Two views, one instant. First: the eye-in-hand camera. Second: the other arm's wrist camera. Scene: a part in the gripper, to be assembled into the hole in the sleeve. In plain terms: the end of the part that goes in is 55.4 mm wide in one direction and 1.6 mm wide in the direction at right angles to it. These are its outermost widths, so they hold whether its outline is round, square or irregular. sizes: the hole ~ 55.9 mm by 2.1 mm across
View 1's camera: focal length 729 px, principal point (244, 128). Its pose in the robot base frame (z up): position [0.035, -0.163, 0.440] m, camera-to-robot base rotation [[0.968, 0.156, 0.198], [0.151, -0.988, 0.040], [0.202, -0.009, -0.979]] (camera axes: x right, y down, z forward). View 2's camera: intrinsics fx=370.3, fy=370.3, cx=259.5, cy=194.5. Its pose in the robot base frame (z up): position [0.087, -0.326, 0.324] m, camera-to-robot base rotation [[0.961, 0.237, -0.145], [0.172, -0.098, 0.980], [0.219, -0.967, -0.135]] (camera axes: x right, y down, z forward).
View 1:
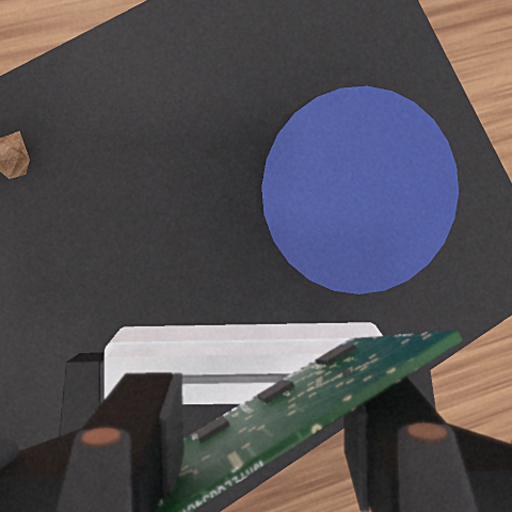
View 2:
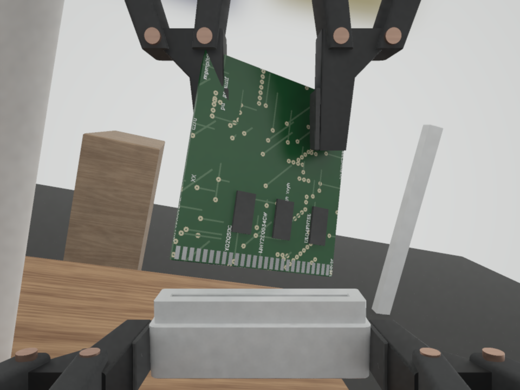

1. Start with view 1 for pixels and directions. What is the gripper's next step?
Swing the part's rear end 6 degrees left and 15 degrees to the far side, pivoting on its leading end. Turn it 27 degrees clockwise, as seen from its rear end. Shift the part 3.1 mm to the near side. Then push it straight in.
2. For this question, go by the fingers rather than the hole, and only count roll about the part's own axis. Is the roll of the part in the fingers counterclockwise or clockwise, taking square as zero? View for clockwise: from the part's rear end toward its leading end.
Counterclockwise
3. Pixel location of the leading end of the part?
(244, 406)
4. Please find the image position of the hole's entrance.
(246, 379)
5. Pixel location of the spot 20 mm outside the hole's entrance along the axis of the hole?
(244, 409)
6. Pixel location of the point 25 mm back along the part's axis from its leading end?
(258, 416)
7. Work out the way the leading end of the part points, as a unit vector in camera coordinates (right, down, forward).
[-0.10, 0.29, 0.95]
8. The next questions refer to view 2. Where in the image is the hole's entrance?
(259, 294)
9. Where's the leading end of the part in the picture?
(258, 269)
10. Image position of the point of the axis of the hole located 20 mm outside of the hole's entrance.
(259, 232)
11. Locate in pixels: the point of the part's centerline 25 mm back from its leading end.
(268, 189)
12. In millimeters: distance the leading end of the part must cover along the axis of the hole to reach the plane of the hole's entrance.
9.3 mm
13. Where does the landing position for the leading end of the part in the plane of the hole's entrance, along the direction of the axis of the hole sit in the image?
(258, 298)
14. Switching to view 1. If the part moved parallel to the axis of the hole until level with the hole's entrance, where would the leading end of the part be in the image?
(244, 392)
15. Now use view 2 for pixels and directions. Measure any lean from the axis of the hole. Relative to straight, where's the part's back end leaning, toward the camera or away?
It's leaning away from the camera.
